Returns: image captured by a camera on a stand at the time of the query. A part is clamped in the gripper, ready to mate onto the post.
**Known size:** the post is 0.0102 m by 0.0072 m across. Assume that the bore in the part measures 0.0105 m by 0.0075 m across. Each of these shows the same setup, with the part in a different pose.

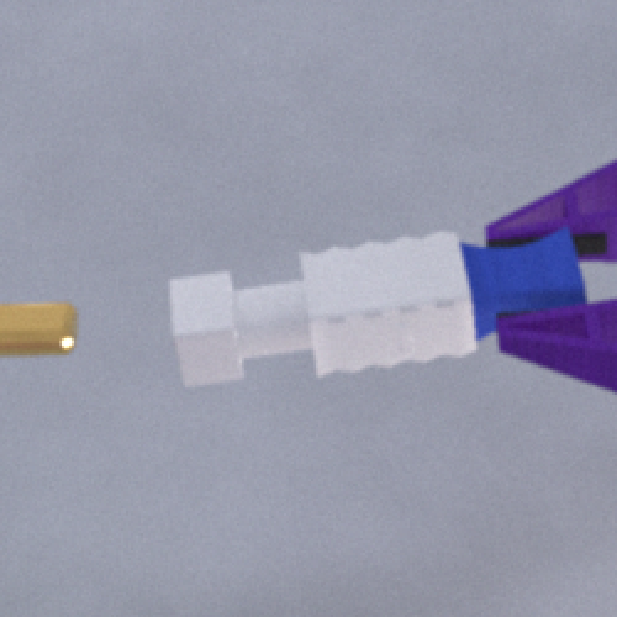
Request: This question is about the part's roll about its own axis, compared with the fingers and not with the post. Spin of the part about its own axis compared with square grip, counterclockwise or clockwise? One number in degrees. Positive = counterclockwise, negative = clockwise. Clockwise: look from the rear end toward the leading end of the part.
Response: 0
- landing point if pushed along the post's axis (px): (72, 335)

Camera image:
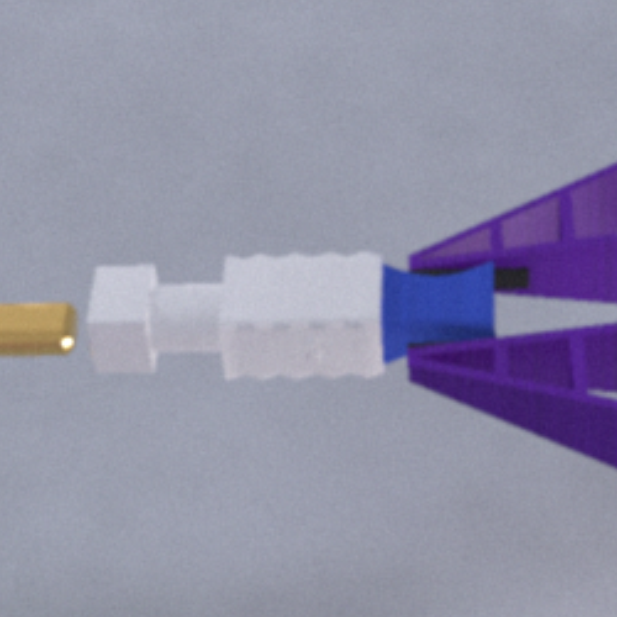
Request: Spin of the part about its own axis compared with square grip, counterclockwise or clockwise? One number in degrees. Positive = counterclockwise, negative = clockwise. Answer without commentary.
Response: 0
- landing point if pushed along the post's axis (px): (76, 320)
